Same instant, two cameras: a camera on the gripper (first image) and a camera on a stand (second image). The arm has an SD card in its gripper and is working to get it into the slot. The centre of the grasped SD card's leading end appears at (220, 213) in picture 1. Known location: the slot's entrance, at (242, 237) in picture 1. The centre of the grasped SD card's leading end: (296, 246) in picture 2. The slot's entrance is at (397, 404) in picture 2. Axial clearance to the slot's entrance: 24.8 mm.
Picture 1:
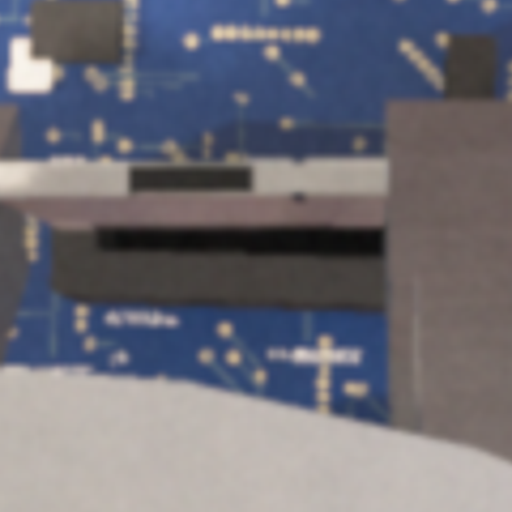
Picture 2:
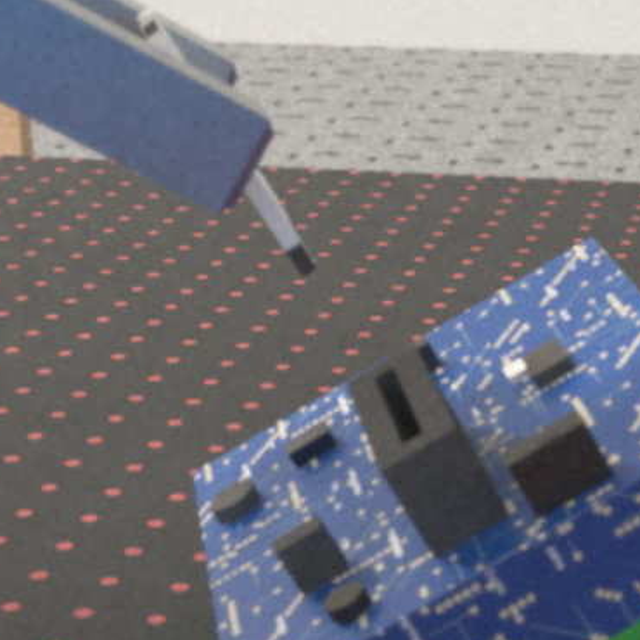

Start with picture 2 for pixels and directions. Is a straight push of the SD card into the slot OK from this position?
Not yet. Roll the SD card 2.0° clockwise, as seen from its back end. Then slide it straight in.
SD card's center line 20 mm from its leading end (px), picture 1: (201, 193)
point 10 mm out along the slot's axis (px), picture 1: (233, 226)
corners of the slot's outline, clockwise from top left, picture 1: (97, 215), (389, 224), (388, 259), (95, 250)
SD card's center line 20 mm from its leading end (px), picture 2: (207, 112)
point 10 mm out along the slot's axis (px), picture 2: (358, 341)
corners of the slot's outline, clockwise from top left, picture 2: (374, 378), (393, 367), (423, 432), (402, 444)
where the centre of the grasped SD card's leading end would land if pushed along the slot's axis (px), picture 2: (395, 406)
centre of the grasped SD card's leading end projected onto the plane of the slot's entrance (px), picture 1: (243, 242)
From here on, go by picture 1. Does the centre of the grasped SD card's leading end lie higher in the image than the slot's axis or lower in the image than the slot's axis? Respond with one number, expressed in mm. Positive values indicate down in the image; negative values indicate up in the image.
+0.4
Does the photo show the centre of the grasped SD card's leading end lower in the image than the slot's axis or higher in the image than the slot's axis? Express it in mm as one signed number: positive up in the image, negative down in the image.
-0.4
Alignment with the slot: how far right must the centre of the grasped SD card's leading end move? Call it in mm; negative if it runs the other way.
-0.1
